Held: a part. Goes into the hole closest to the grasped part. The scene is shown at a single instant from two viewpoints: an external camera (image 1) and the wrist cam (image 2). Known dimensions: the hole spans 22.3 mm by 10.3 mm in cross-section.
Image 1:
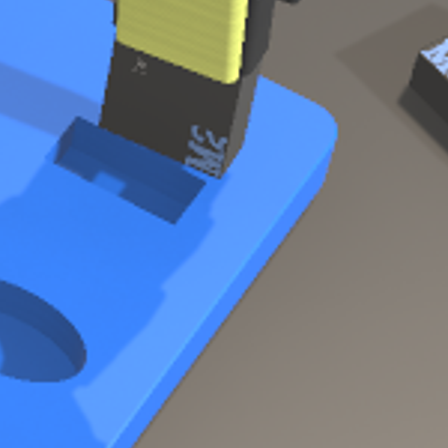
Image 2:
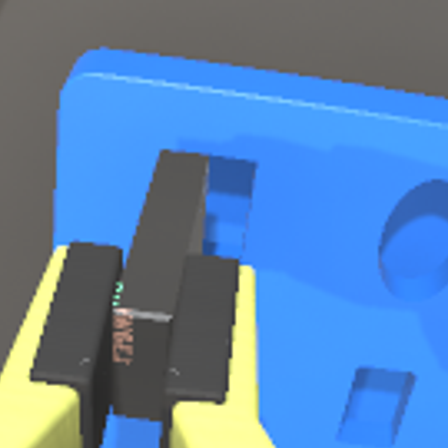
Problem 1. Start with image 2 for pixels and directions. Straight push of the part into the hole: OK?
Not yet. Twist the part 3° clockwise, as seen from its rear end. Move the part 6.5 mm right and 3.3 mm to the far side. Then slide it straight in.
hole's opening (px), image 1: (125, 170)
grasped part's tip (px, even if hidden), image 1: (170, 138)
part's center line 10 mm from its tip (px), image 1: (179, 93)
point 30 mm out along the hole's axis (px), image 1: (155, 38)
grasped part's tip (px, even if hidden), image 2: (182, 201)
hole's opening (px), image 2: (219, 212)
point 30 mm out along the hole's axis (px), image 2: (202, 320)
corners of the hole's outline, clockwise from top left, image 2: (196, 152), (257, 161), (240, 268), (183, 260)
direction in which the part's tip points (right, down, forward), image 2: [0.16, -0.56, 0.81]
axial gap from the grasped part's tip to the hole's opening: 3.5 mm
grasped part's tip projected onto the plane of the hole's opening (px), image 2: (184, 190)
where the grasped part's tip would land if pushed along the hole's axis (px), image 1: (166, 153)

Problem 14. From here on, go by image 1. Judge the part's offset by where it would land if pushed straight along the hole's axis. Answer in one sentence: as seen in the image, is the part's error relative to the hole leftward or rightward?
Its error is rightward.

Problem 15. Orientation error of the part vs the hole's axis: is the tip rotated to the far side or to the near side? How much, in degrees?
near side, 2°
